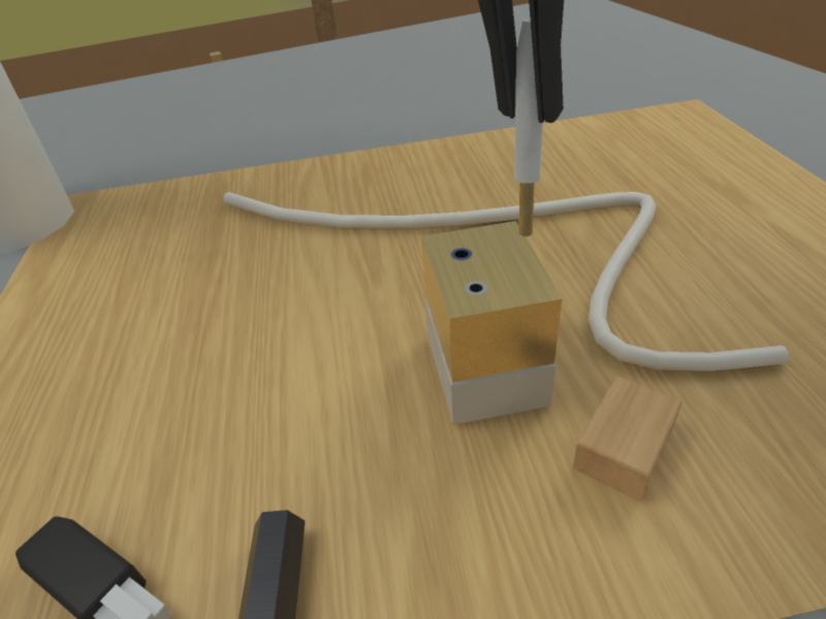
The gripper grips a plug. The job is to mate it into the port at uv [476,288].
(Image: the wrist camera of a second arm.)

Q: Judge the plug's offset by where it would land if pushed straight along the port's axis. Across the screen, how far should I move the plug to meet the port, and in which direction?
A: 14.2 mm to the left
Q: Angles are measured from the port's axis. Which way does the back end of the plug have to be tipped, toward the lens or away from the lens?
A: Toward the lens
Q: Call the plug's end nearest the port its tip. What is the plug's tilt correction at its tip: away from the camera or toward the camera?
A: The tip needs 3° away from the camera.
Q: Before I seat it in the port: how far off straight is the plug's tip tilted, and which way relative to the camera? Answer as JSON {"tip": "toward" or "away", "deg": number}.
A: {"tip": "toward", "deg": 3}
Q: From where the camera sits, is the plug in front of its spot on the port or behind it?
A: behind
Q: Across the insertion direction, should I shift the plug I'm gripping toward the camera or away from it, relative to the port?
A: I should shift it toward the camera.
